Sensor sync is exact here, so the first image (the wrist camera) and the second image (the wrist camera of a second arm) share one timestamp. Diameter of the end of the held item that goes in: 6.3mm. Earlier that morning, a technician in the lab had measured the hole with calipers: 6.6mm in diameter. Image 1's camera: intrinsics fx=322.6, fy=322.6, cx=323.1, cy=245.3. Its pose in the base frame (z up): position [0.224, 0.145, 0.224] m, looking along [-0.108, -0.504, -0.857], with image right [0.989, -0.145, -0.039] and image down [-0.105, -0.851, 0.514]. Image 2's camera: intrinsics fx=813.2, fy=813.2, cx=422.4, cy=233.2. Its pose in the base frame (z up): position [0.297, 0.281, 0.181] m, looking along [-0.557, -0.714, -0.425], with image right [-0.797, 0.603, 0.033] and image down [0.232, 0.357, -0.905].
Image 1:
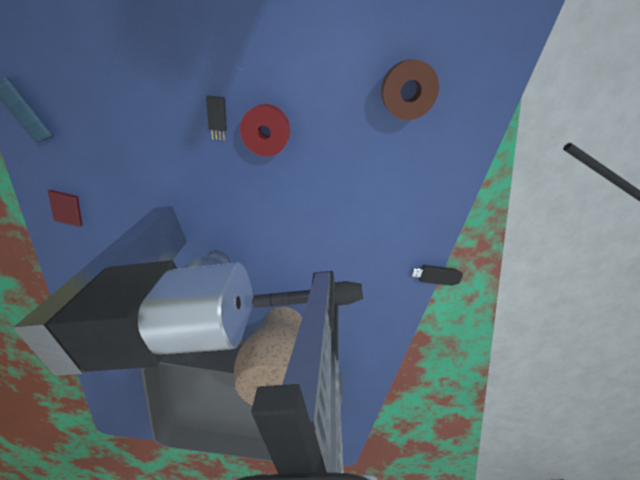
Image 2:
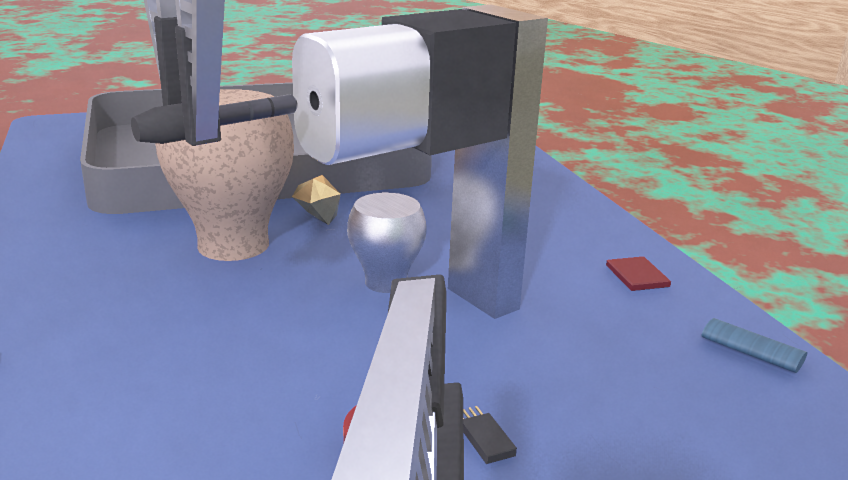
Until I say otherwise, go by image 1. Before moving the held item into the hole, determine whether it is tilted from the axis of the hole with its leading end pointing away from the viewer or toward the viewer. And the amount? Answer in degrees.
0°
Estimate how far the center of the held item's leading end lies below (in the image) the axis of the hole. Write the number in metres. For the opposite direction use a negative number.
0.000
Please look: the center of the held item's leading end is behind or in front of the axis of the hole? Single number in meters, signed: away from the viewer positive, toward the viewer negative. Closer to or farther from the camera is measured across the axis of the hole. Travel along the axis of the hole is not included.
0.000
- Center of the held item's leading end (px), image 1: [253, 301]
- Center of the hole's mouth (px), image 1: [238, 302]
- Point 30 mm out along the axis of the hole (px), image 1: [298, 297]
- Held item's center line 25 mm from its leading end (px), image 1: [303, 296]
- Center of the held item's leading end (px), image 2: [294, 103]
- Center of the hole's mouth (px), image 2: [314, 100]
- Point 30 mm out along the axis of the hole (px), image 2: [231, 113]
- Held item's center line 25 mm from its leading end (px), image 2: [224, 114]
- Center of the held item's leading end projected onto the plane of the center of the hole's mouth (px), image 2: [314, 100]
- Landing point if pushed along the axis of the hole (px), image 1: [238, 302]
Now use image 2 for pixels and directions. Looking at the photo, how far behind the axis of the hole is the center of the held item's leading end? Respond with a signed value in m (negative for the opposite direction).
0.000
